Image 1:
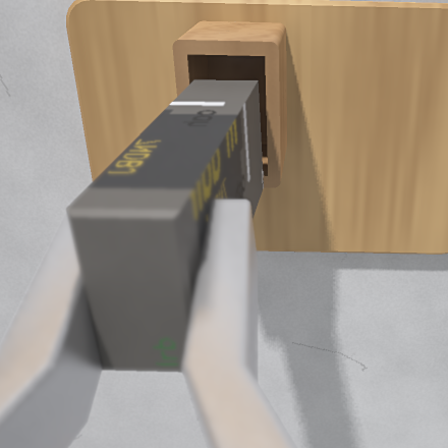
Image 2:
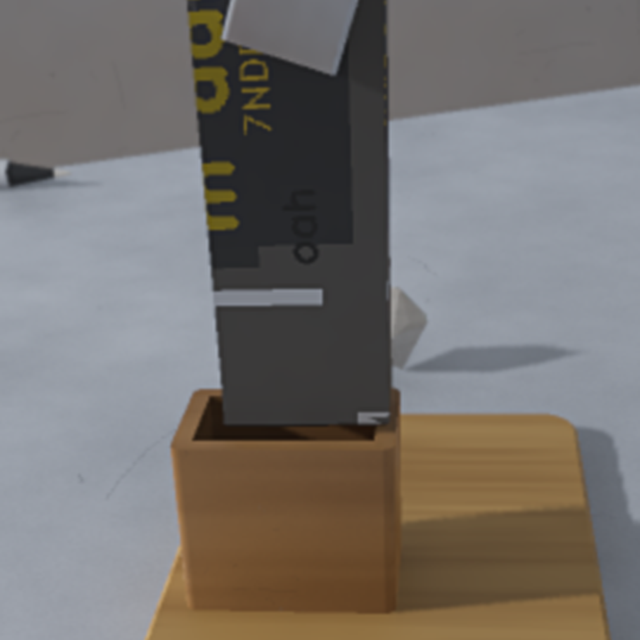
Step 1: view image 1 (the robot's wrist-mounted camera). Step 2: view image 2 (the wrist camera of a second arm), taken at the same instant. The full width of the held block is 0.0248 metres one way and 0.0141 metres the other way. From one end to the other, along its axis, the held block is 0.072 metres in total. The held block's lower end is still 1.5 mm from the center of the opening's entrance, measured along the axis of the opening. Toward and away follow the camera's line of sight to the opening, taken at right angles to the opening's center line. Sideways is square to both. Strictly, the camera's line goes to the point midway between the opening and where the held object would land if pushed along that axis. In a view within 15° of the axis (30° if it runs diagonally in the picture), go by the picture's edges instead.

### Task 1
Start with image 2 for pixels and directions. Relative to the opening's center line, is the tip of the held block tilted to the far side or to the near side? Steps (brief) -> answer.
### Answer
If it were straight, the held block would be seen about 66° from end-on
It's seen about 64° from end-on
Its back end leans 66 - 64 = 2° to the near side, so its tip points to the far side
Final answer: Far side
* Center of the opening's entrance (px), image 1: (229, 118)
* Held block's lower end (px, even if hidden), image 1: (230, 134)
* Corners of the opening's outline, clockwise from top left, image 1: (187, 54), (265, 56), (268, 175), (197, 174)
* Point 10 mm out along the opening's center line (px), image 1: (223, 130)
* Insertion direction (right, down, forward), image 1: [0.00, -0.49, 0.87]
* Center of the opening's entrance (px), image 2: (288, 417)
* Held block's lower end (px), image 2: (310, 407)
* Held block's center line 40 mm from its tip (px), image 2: (297, 145)
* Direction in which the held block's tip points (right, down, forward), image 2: [0.07, 0.83, 0.55]
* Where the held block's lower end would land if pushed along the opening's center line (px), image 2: (310, 416)
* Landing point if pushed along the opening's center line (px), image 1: (231, 132)

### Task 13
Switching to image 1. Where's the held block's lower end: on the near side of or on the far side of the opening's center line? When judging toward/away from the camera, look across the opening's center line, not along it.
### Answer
Far side

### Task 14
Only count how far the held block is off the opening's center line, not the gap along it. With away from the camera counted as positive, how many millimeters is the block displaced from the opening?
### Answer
2.9 mm
